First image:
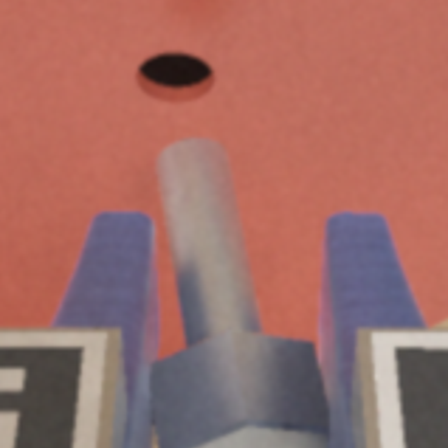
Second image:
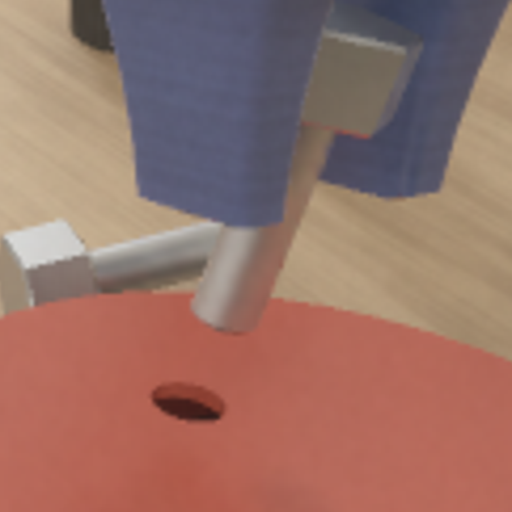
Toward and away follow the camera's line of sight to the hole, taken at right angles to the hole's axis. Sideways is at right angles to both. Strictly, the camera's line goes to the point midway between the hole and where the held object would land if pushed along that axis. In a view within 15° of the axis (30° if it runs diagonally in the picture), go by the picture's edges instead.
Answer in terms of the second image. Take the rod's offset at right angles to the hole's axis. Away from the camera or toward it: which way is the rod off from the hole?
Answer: away
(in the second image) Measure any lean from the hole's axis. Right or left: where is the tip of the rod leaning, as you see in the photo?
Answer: left
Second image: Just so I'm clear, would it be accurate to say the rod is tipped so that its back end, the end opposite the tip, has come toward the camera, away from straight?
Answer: No
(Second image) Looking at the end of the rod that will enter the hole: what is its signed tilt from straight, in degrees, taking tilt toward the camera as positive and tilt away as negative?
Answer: 7°
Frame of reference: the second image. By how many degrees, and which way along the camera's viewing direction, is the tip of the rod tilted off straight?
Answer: 7° toward the camera
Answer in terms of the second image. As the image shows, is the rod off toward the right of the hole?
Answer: Yes
